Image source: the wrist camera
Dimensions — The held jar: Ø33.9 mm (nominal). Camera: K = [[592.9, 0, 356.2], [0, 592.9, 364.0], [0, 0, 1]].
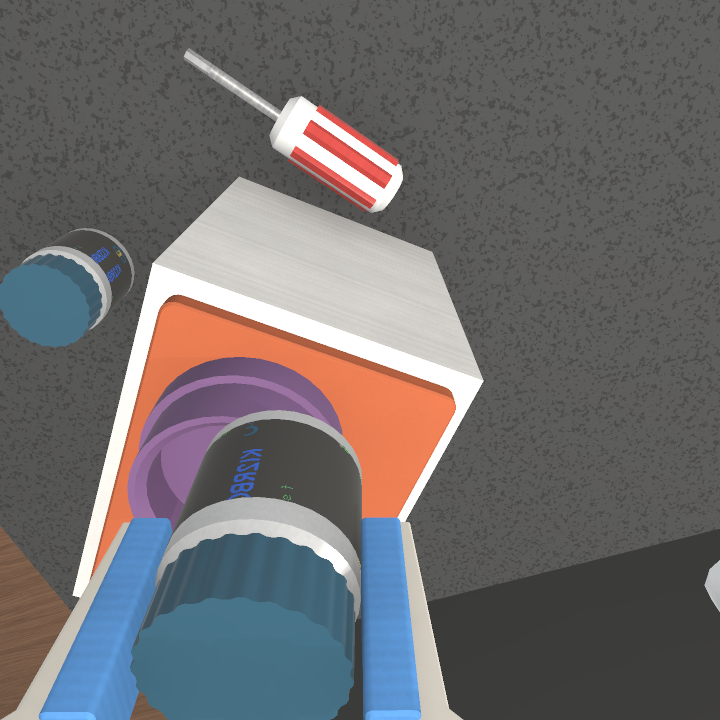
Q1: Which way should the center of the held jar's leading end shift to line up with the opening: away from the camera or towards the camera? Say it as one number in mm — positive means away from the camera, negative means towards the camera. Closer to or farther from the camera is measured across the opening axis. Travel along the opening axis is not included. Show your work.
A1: Leading end at (283, 472), opening at (230, 502)
Gap along the axis ≈ 0.4 mm
Pushed straight in, it lands at (283, 471)
Its miss has a component of 41.3 px towards the camera
Scale that way ≈ 3.59 px/mm
Offset = 41.3 / 3.59 = 11.5 mm
So: 11.5
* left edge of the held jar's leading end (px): (215, 457)
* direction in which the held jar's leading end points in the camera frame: [0.01, -0.46, 0.89]
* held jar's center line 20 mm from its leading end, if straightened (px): (271, 539)
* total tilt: 1°
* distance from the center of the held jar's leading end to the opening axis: 15.1 mm
